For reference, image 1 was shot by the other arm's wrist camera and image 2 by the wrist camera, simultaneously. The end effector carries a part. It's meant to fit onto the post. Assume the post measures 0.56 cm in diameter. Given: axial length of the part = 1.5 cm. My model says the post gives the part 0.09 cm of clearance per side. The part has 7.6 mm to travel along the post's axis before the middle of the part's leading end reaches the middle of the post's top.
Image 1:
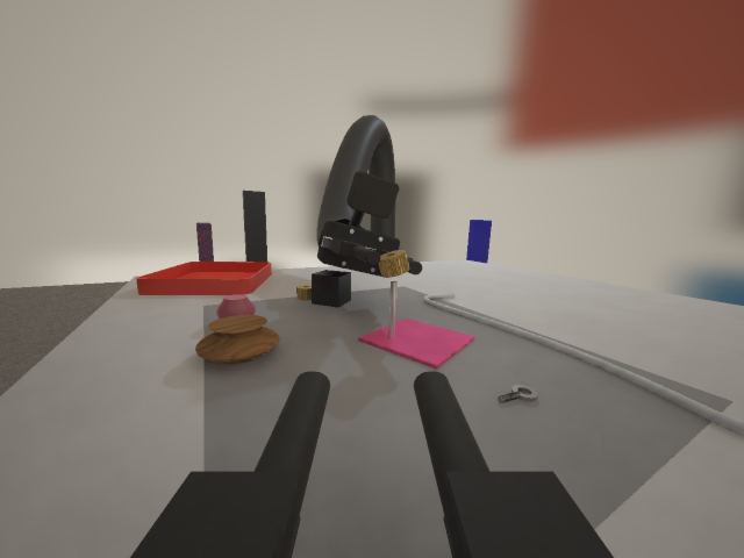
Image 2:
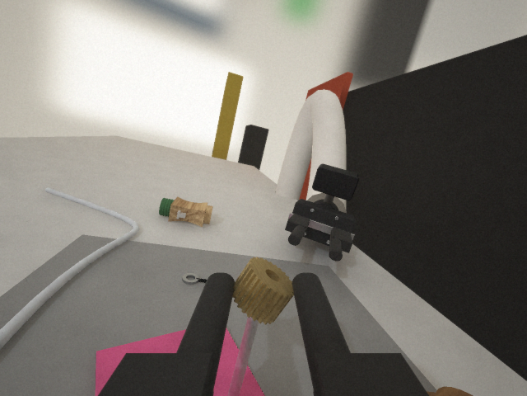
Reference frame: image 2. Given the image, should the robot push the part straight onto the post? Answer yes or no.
No. Swing the part's back end 19.1° left and 2.7° towards the camera, pivoting on its bottom. Move the part 1.7 mm right and 1.9 mm away from the camera. Then slide it straight on.
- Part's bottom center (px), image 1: (395, 272)
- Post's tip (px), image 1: (394, 281)
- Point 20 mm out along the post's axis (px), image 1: (395, 257)
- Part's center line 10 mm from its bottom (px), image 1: (392, 260)
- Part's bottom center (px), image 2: (254, 301)
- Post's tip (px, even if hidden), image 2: (254, 314)
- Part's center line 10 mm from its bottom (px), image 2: (266, 284)
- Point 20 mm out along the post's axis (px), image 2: (264, 275)
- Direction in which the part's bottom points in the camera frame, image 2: [-0.54, 0.82, 0.17]
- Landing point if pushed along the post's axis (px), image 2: (250, 316)
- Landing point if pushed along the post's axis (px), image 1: (395, 281)
